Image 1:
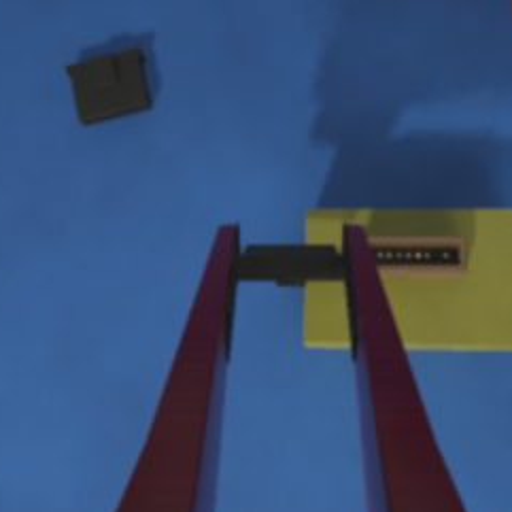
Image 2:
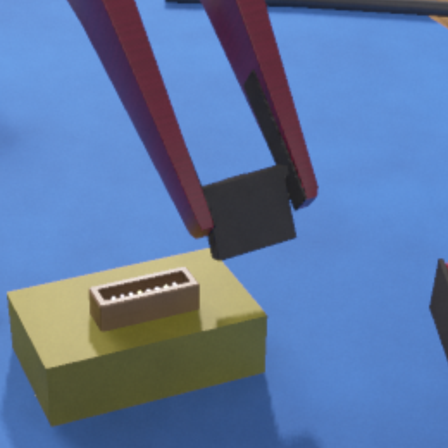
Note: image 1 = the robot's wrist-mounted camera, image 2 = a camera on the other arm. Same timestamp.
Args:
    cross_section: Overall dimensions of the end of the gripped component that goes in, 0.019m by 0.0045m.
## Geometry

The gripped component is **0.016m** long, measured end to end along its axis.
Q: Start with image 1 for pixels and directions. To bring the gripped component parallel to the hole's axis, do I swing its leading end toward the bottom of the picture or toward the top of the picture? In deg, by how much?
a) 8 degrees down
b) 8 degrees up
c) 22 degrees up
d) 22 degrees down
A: d
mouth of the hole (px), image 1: (413, 253)
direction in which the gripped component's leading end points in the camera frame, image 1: [0.00, -0.17, 0.99]
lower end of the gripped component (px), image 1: (290, 254)
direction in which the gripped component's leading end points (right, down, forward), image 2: [0.22, 0.94, 0.25]
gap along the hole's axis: 0.2 cm
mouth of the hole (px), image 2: (144, 285)
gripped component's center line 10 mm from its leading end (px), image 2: (245, 204)

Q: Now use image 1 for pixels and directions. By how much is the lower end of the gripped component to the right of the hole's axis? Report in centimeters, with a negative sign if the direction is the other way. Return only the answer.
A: -2.6

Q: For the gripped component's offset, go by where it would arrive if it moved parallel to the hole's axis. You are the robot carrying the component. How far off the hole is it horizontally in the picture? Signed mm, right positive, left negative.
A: -26 mm
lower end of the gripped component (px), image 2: (254, 248)
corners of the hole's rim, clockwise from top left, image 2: (96, 289), (182, 270), (191, 281), (104, 301)

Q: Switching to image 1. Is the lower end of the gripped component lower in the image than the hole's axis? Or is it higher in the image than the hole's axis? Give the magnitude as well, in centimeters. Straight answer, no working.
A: 0.0 cm

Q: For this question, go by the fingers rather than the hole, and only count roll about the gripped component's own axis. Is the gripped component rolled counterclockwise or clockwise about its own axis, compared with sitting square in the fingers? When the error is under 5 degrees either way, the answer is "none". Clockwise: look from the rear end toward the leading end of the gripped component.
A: none

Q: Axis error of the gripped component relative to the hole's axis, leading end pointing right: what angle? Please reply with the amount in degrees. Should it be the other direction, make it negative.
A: -4

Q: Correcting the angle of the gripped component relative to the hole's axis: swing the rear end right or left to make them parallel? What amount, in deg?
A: 4 degrees left
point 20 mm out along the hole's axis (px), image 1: (425, 230)
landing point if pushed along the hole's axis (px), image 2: (254, 258)
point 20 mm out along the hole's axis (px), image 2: (142, 202)
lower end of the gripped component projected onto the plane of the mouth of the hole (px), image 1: (291, 256)
